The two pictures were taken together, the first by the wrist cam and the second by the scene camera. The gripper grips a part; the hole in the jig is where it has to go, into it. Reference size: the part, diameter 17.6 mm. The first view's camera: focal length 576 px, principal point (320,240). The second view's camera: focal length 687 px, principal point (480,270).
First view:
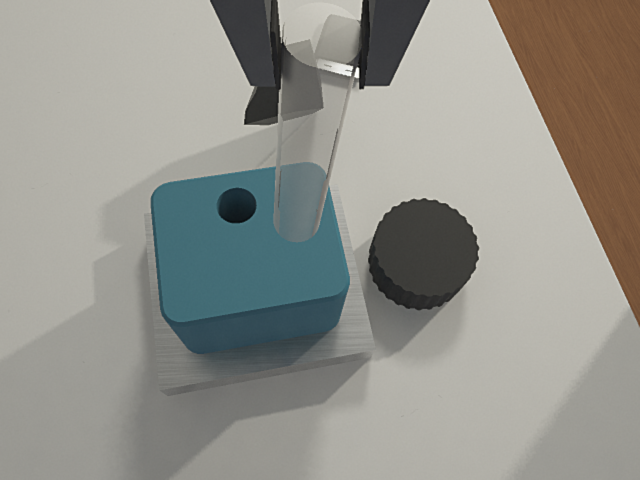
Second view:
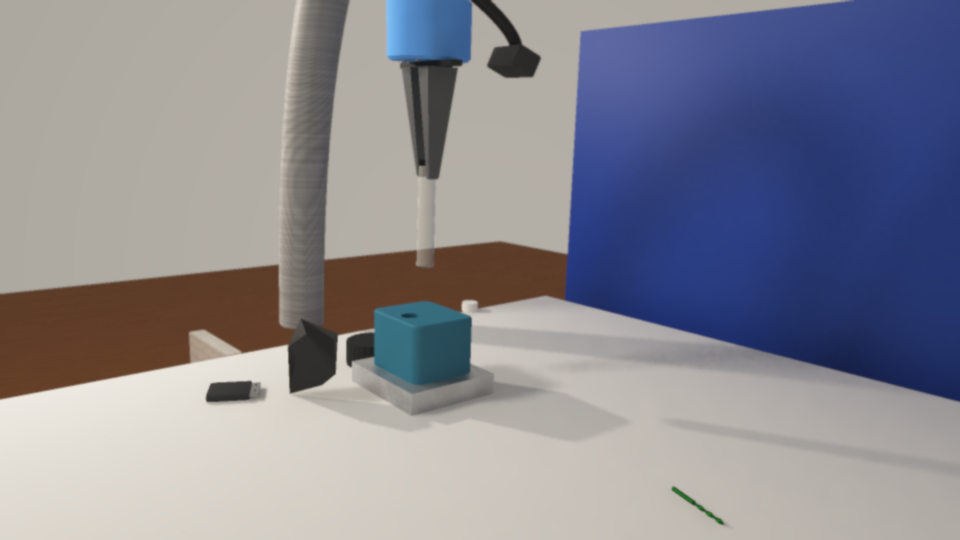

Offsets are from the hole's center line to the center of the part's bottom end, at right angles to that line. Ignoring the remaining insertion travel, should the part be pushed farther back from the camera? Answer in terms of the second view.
No.
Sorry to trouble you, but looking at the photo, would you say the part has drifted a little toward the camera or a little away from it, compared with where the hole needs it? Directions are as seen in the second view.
away
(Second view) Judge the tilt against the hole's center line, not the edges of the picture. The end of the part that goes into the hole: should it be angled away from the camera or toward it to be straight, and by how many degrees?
Away from the camera, 3°
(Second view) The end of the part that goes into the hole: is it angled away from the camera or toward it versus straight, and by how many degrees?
Toward the camera, 3°
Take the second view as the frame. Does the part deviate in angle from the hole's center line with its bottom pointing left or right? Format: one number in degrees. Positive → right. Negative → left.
0
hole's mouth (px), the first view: (236,205)
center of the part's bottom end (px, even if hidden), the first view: (296,221)
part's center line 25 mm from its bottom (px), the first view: (300,193)
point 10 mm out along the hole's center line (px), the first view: (234,195)
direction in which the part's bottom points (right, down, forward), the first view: [-0.09, 0.36, 0.93]
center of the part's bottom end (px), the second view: (425,266)
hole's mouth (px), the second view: (410,315)
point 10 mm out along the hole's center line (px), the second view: (410,306)
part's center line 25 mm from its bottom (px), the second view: (425,242)
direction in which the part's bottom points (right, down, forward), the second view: [-0.04, 0.99, 0.13]
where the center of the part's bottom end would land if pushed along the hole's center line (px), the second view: (424,306)
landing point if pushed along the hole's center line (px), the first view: (295,261)
